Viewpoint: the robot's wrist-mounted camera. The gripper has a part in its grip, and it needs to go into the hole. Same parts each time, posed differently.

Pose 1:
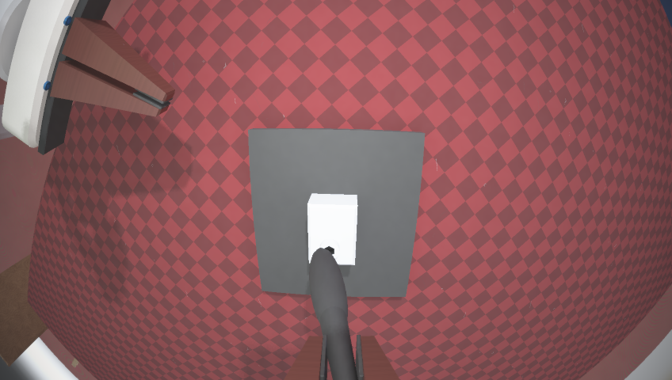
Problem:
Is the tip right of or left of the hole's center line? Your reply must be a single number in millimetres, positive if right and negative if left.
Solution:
-4
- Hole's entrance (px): (329, 251)
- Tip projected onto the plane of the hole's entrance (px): (321, 248)

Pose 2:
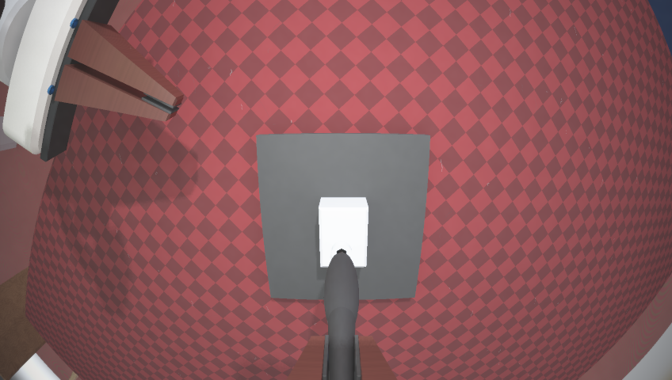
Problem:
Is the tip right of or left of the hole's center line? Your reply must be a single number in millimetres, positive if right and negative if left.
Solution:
0
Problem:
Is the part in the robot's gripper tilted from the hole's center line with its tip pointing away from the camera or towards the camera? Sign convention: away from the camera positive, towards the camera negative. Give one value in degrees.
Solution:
0.0
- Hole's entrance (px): (341, 253)
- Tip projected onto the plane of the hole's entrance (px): (341, 253)

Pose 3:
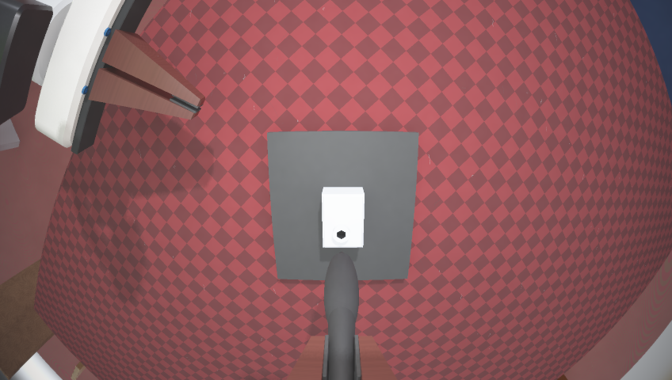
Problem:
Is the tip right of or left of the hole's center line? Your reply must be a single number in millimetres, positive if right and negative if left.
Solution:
0
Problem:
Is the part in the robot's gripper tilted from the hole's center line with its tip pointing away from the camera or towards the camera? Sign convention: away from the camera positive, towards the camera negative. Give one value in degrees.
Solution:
0.0
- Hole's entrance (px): (341, 234)
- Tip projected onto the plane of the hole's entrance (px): (341, 234)

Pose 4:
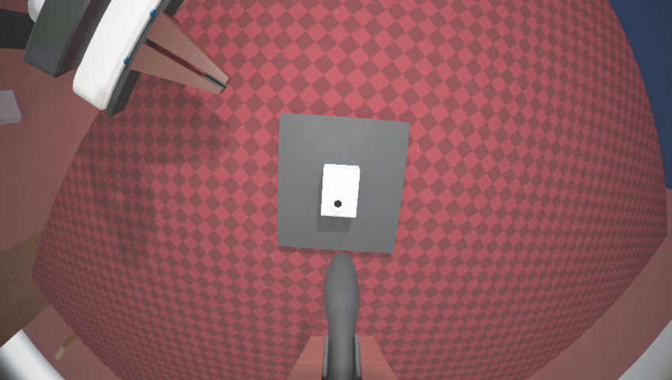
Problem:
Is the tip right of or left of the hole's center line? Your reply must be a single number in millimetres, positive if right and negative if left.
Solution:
2
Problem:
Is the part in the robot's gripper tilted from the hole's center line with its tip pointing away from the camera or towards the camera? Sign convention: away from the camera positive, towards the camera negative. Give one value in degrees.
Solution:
0.0
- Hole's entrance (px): (337, 203)
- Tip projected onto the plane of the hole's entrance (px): (341, 216)

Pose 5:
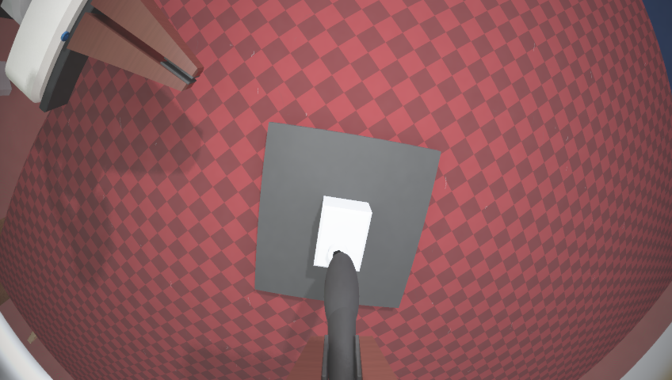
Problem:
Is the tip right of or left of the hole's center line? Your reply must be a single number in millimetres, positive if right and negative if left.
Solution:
2
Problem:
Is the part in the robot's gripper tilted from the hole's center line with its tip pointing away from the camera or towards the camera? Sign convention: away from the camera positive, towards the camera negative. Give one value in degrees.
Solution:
-0.1
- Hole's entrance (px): (338, 255)
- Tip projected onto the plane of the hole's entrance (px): (341, 255)

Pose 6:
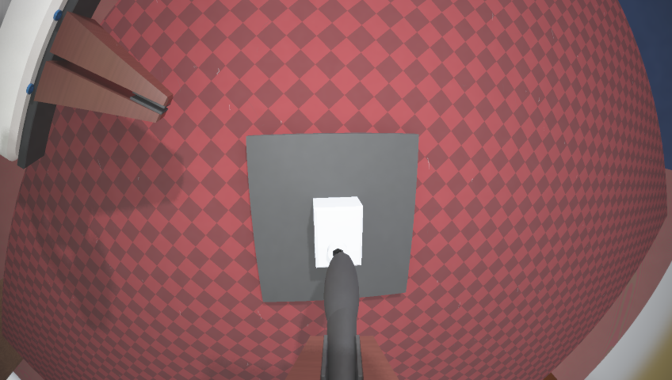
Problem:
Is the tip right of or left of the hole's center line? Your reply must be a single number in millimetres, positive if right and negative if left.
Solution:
1
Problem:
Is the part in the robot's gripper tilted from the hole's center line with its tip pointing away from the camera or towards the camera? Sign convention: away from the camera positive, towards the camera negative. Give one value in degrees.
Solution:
1.6
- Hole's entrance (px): (337, 253)
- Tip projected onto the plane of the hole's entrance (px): (340, 253)

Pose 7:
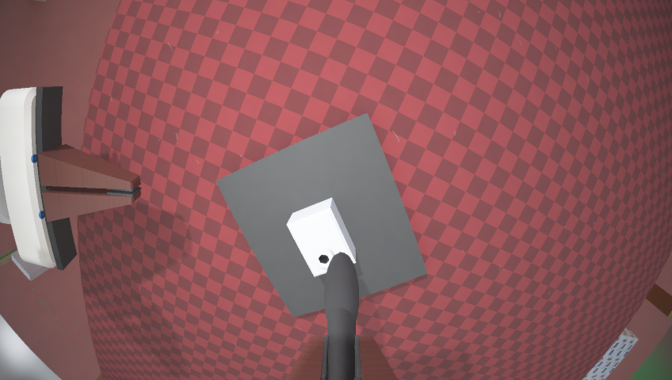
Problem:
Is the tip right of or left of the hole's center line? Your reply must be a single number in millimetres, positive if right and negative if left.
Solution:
9
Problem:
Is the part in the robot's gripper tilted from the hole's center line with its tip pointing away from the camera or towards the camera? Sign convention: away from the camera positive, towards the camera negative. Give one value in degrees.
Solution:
0.9
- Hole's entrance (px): (323, 259)
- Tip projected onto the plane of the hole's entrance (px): (341, 253)

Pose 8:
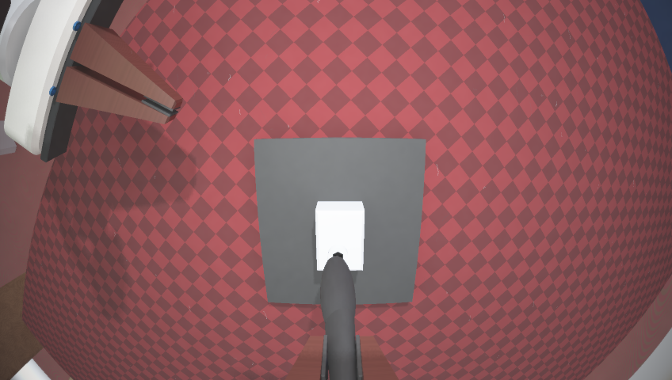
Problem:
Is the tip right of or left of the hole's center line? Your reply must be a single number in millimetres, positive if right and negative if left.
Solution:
-1
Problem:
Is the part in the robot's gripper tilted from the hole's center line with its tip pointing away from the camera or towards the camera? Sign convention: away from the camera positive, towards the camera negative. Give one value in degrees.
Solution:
0.2
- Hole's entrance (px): (337, 256)
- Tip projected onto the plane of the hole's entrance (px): (335, 257)
